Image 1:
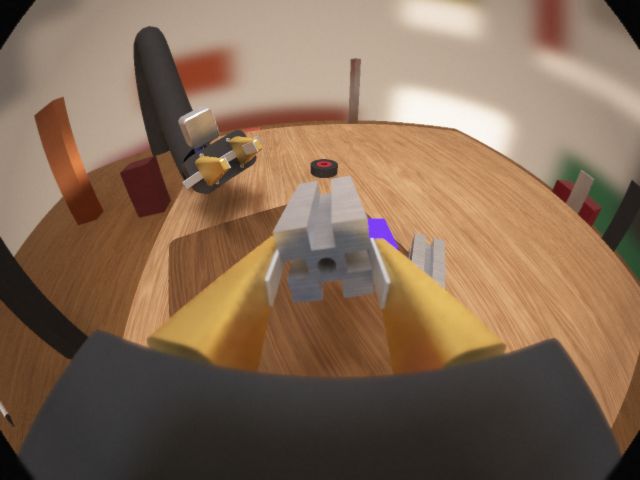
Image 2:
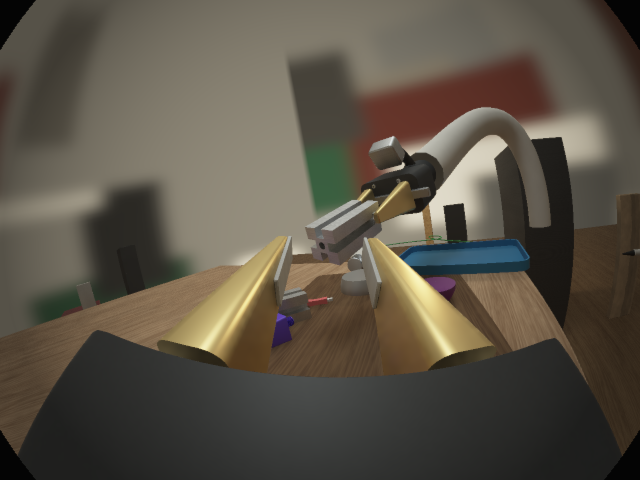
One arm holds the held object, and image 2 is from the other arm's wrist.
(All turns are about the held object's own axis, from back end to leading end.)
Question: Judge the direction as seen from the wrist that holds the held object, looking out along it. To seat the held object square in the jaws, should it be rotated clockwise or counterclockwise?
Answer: clockwise
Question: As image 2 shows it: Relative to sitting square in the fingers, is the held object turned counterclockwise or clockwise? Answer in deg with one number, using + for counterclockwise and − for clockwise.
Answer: -11
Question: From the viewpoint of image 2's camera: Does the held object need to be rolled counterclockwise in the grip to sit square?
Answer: yes
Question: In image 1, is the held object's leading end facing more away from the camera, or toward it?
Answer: away
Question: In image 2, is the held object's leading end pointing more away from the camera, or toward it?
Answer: toward
